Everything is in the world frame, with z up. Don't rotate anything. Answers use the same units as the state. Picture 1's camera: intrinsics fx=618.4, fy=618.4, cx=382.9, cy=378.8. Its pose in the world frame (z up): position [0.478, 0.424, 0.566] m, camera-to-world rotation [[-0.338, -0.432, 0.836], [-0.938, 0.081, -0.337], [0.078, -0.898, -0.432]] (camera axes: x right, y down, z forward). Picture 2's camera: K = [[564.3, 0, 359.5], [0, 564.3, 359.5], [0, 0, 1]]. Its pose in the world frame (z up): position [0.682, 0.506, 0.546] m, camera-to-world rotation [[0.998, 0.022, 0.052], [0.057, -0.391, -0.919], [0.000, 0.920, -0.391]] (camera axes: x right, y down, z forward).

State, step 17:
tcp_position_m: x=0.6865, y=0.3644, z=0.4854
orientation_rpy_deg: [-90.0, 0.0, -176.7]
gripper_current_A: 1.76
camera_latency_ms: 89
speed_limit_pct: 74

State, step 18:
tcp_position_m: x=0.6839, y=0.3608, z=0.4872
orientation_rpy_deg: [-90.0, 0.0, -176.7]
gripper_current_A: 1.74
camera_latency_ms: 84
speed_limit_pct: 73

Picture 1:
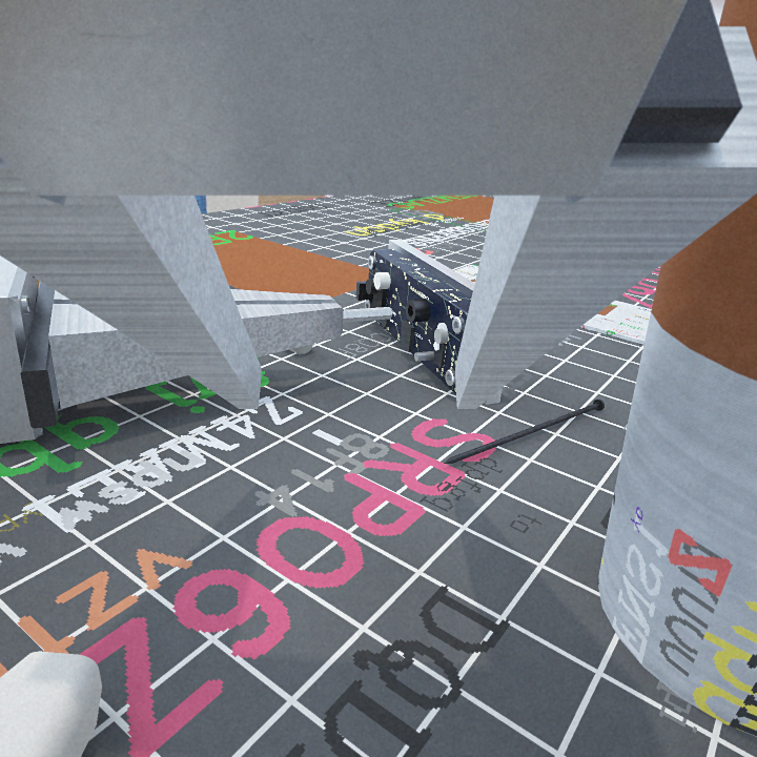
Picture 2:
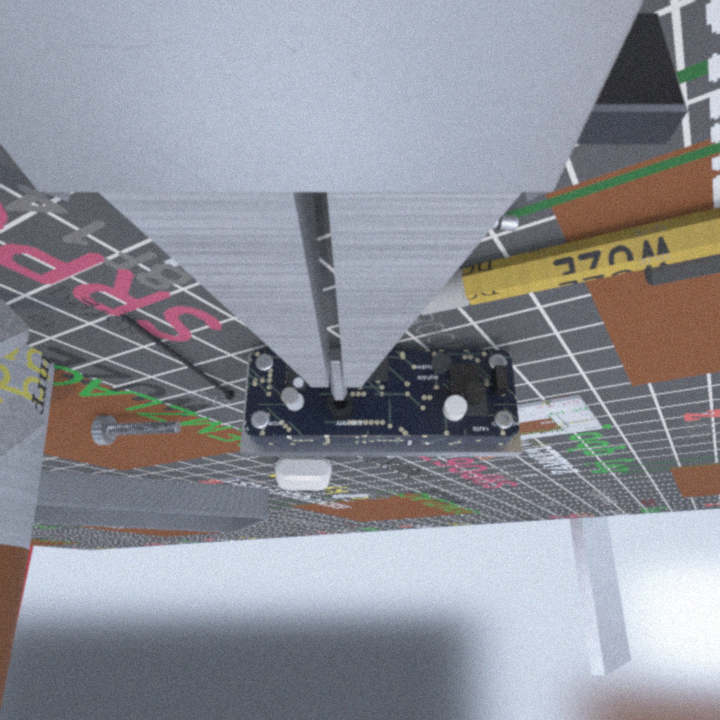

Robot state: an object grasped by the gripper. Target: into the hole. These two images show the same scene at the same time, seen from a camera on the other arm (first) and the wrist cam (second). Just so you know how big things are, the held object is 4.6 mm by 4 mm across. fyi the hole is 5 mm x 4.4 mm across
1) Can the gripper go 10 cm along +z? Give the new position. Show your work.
Now at x=0.6839, y=0.3608, z=0.4872
Move by x=0.0000, y=0.0000, z=0.1000
x: 0.6839 + 0.0000 = 0.6839
y: 0.3608 + 0.0000 = 0.3608
z: 0.4872 + 0.1000 = 0.5872
Final answer: x=0.6839, y=0.3608, z=0.5872
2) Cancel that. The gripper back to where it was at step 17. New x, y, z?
x=0.6865, y=0.3644, z=0.4854
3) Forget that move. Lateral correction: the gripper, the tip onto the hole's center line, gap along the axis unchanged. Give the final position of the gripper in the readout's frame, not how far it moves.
x=0.6839, y=0.3608, z=0.4873
